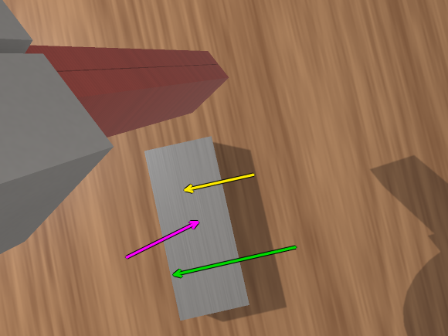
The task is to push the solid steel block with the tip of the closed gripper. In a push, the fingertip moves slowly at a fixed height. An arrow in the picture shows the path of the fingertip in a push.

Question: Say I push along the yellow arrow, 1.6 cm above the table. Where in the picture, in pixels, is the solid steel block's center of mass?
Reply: (197, 224)

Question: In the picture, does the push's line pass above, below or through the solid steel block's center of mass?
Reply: Above it

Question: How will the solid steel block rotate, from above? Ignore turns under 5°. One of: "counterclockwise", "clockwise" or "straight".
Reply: counterclockwise
